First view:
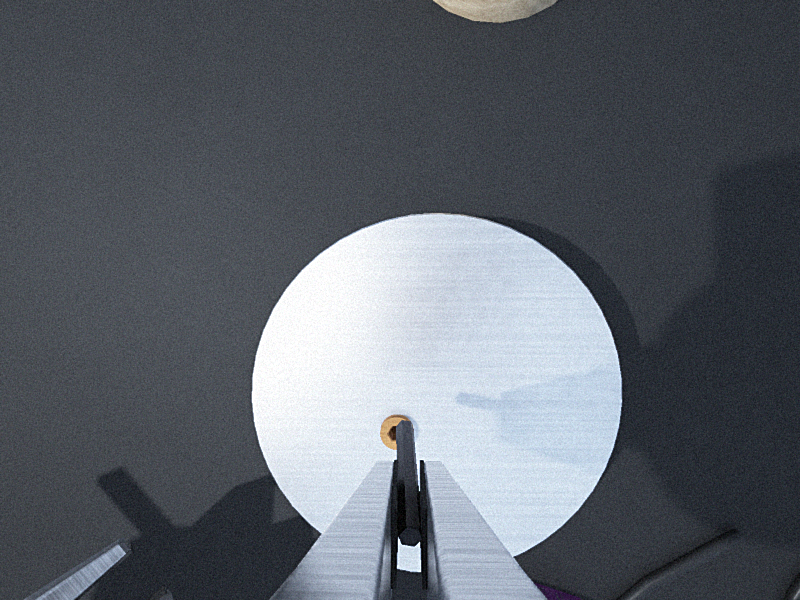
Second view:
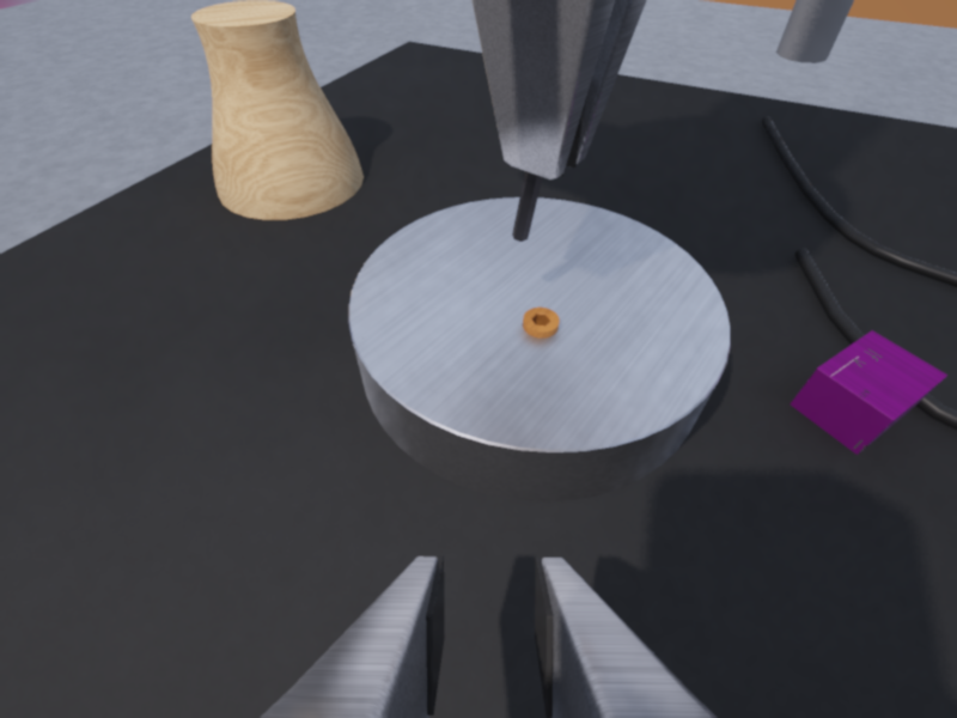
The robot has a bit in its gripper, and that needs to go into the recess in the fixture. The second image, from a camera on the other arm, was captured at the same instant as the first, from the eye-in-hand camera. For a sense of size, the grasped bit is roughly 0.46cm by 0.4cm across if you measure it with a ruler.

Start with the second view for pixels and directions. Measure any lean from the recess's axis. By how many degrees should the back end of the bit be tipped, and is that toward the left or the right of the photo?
7°, toward the left.
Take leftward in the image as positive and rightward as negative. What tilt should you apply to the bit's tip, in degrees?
-7°
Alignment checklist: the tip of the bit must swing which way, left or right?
right
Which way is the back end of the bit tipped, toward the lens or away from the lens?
Toward the lens
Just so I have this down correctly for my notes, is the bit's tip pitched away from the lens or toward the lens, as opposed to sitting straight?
Away
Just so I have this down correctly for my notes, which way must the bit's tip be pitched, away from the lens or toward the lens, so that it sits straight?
Toward
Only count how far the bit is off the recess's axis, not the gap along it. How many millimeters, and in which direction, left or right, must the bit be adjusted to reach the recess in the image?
8 mm, right
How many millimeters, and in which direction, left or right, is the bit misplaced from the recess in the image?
8 mm, left
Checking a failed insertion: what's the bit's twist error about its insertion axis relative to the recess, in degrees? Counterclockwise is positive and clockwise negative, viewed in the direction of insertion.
-12°
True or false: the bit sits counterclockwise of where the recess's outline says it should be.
False.
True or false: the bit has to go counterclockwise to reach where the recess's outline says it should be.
True.
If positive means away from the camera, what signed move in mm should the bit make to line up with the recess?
-8 mm
